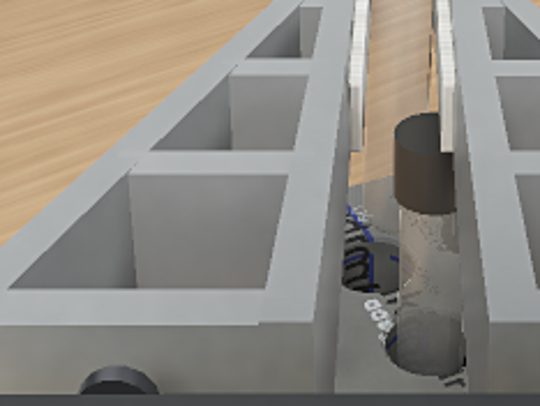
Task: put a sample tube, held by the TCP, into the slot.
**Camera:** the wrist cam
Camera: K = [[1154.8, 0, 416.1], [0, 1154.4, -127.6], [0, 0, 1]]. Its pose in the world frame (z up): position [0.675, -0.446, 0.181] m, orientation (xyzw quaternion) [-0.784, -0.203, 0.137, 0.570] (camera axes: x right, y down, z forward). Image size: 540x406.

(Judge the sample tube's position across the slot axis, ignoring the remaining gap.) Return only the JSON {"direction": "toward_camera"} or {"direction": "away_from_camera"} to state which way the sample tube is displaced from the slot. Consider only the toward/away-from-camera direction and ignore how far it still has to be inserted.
{"direction": "toward_camera"}
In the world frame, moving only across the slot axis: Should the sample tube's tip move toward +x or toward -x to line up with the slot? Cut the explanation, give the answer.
-x
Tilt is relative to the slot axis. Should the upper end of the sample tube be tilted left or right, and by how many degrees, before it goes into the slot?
Left, 2 degrees
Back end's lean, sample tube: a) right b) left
a
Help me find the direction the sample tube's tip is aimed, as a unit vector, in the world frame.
[-0.03, -0.01, -1.00]
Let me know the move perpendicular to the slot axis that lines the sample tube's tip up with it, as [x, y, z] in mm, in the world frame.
[-2.7, -0.2, 0.0]
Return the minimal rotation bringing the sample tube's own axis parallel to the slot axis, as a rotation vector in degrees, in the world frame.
[1, -2, 0]
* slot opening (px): [373, 263]
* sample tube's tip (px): [391, 227]
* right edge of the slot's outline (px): [414, 263]
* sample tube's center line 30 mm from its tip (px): [401, 30]
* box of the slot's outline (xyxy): [332, 238, 414, 290]
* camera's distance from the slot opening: 17.1 cm
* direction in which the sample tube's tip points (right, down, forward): [-0.05, 0.95, 0.32]
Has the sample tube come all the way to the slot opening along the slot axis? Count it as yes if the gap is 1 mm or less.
no
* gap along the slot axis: 6.8 mm
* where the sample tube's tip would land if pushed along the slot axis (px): [390, 269]
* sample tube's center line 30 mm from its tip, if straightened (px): [393, 29]
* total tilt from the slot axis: 2 degrees
